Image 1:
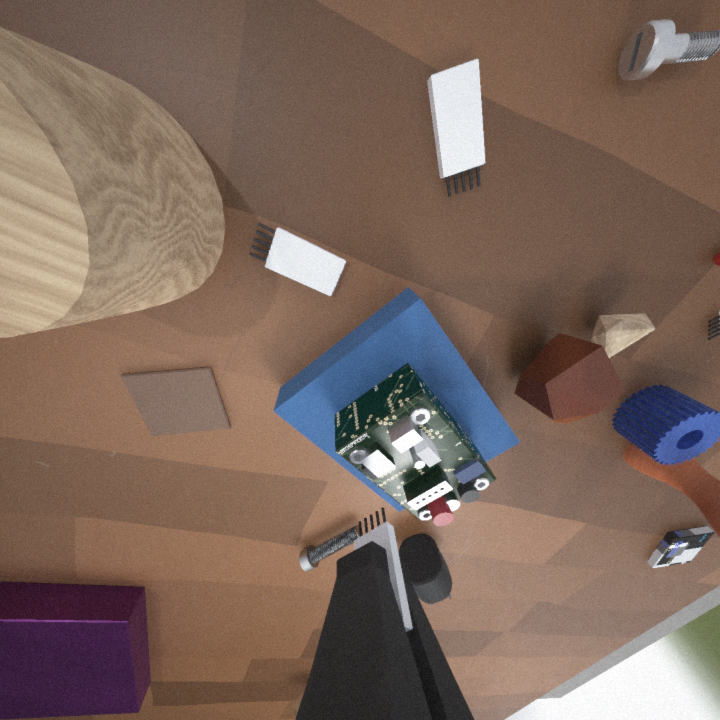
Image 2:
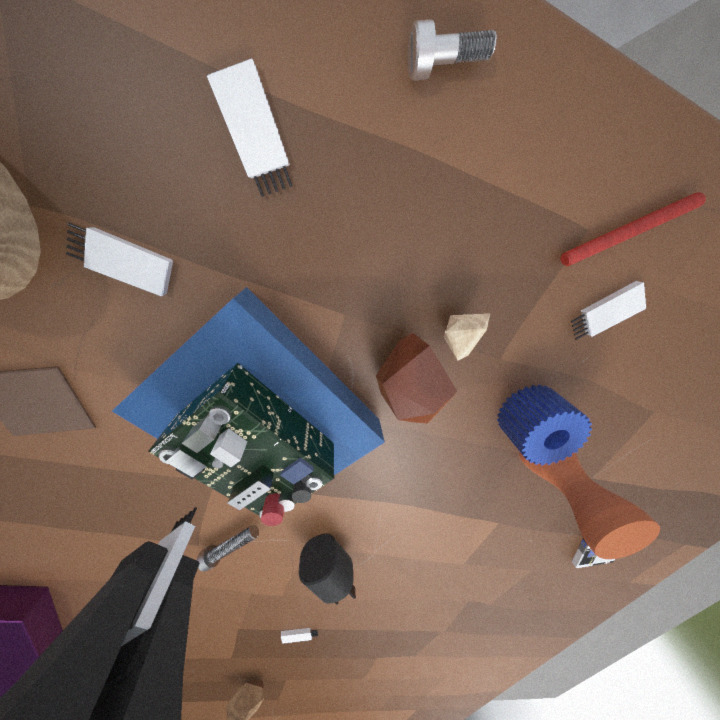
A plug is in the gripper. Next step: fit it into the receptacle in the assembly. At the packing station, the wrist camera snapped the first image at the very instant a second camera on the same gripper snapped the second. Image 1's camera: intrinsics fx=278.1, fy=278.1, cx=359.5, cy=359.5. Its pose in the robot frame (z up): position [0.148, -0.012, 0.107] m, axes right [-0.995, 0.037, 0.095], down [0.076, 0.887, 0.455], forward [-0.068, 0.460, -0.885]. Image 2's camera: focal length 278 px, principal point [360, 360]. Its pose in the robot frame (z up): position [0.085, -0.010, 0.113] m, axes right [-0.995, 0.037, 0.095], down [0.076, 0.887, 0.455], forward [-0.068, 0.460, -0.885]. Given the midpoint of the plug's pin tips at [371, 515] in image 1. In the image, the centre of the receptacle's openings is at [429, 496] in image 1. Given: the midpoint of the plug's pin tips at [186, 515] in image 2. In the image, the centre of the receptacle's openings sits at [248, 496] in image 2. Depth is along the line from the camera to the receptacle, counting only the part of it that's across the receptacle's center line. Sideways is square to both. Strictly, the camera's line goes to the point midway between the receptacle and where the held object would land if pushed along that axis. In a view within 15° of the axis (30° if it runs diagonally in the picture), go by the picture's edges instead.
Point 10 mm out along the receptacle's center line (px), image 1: [439, 524]
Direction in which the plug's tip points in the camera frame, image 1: [-0.08, -0.46, 0.88]
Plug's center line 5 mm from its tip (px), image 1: [372, 529]
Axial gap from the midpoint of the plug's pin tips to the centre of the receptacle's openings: 2.2 mm
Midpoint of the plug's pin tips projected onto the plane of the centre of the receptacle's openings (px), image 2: [189, 509]

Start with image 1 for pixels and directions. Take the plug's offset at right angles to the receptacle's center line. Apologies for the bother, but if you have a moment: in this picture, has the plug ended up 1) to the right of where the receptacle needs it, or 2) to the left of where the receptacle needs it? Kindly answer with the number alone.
2

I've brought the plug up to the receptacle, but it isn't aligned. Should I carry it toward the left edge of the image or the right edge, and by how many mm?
The right edge, 21.3 mm

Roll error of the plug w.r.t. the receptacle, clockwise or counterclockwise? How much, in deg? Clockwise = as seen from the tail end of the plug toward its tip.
Counterclockwise, 2.1°

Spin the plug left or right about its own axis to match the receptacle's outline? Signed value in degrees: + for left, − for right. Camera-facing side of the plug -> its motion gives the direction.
-2.1
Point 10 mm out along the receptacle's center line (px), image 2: [240, 524]
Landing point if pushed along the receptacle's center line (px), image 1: [370, 509]
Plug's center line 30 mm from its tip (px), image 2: [129, 631]

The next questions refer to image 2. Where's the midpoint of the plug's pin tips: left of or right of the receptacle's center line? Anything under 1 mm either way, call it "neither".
Left

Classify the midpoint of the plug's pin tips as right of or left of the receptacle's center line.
Left
